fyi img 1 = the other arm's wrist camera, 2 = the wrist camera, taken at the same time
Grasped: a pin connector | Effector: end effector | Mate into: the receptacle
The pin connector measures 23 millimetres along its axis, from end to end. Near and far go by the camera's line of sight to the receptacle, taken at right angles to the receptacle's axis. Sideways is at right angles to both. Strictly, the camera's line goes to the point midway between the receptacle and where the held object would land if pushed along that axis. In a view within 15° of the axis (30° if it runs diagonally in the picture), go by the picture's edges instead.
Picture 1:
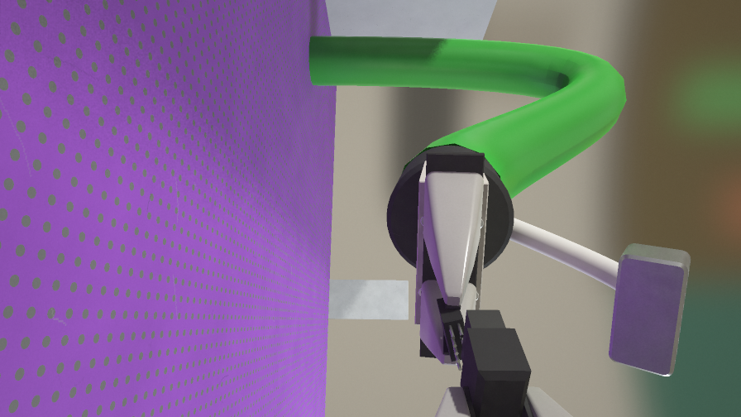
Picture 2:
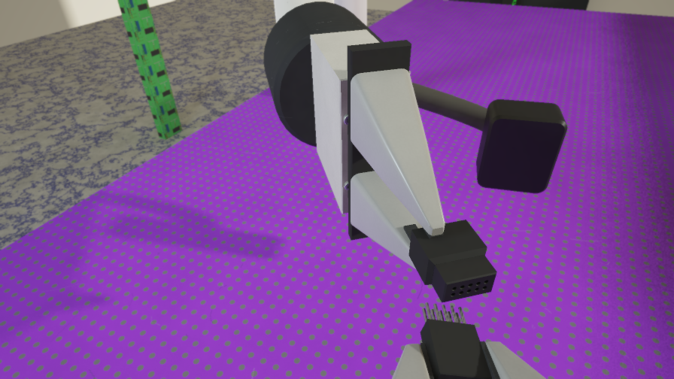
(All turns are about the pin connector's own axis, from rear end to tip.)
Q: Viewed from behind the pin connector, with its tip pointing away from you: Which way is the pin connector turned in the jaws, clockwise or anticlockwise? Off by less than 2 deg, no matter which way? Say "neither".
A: clockwise
